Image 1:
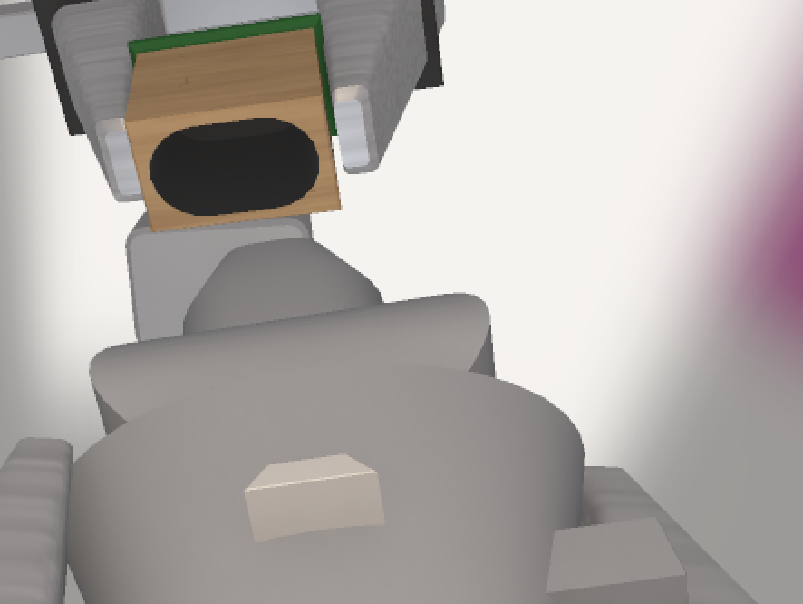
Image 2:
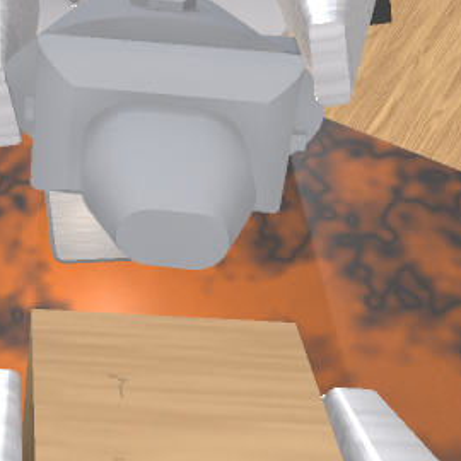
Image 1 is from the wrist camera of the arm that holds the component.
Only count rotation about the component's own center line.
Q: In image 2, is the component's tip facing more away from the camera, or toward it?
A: toward
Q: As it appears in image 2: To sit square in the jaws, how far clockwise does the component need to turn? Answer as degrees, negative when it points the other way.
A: -14
